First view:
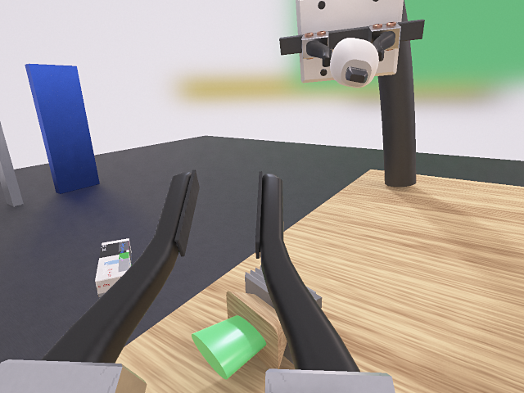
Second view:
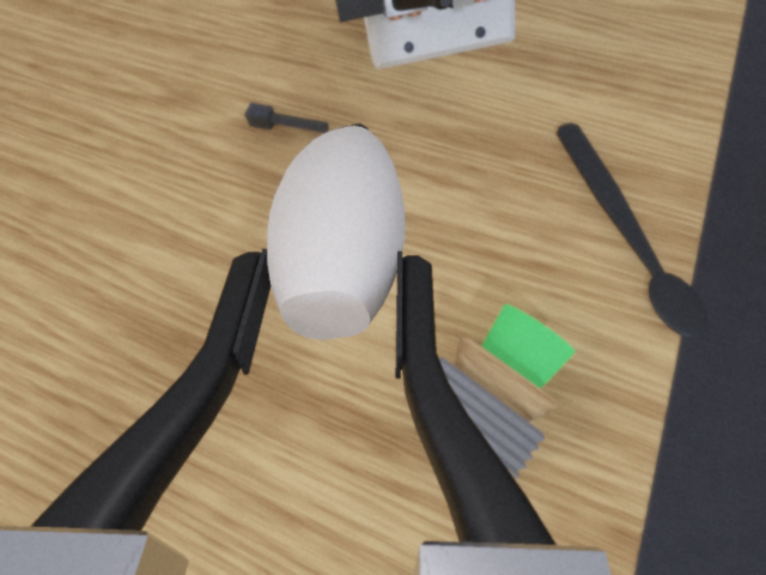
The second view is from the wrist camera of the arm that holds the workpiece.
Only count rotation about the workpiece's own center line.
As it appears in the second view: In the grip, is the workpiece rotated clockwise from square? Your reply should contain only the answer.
No
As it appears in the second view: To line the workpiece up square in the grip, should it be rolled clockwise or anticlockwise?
Clockwise
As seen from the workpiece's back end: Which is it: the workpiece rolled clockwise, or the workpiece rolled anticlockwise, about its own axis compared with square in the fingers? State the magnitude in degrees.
Anticlockwise, 16 degrees
